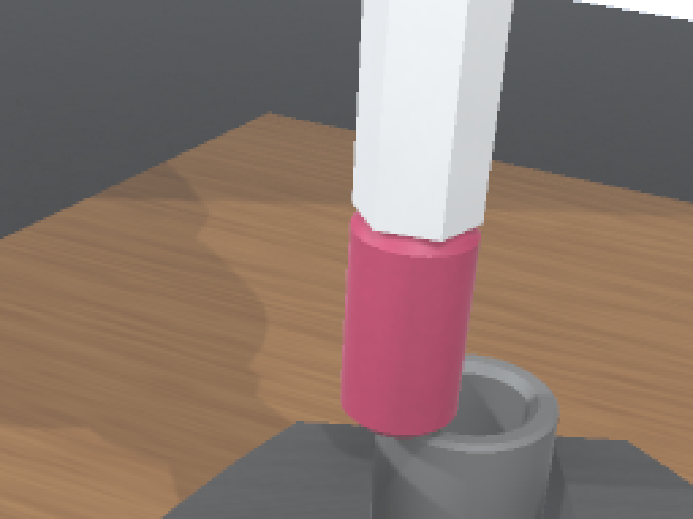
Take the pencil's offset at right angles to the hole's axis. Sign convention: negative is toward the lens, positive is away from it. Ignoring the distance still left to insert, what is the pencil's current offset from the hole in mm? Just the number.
-3.6
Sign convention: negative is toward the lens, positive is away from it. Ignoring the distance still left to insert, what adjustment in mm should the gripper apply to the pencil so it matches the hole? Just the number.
3.6
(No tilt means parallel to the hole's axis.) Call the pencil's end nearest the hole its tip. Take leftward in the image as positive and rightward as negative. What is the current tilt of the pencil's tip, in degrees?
2°
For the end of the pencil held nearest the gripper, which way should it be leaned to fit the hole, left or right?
left
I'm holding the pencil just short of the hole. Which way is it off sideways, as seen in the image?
Left.
